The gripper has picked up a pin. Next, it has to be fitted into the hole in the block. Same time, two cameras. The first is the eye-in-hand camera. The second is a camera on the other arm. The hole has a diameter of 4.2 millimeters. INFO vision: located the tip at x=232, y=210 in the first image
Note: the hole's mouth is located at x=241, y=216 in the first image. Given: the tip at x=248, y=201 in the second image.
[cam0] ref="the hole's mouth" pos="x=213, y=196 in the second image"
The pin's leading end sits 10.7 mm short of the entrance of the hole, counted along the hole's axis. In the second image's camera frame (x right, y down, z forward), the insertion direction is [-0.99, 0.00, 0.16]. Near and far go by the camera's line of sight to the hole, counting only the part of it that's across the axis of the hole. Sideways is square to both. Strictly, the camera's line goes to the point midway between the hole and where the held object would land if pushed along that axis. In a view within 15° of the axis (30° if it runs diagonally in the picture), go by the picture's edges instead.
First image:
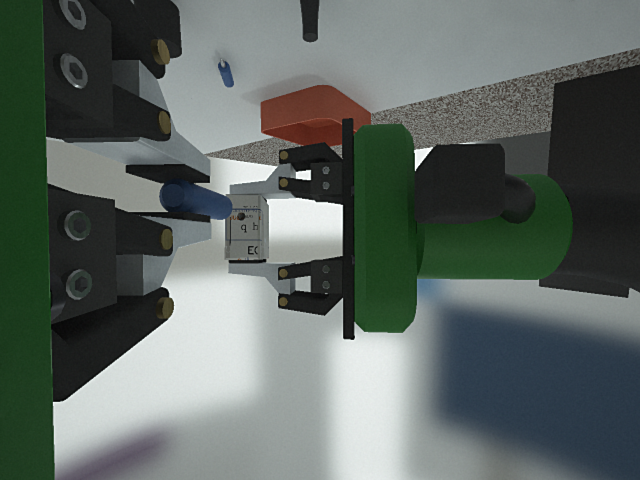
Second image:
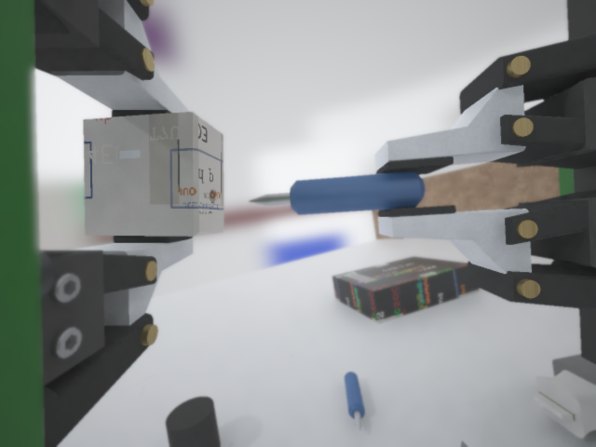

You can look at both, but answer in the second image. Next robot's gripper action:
Swing the pin's rear end 3° toward the bottom of the picture and 5° to the near side, pivoting on its tip. Move the pin 2 mm toward the top of the picture and 2 mm to the near side. Then guide it straight in.
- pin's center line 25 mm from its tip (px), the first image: x=210, y=204
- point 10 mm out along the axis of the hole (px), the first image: x=236, y=213
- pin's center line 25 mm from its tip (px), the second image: x=330, y=195
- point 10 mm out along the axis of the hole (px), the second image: x=244, y=196
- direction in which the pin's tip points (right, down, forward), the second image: [-0.99, 0.06, 0.08]
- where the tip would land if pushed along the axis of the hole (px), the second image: x=216, y=201
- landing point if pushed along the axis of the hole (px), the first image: x=237, y=213
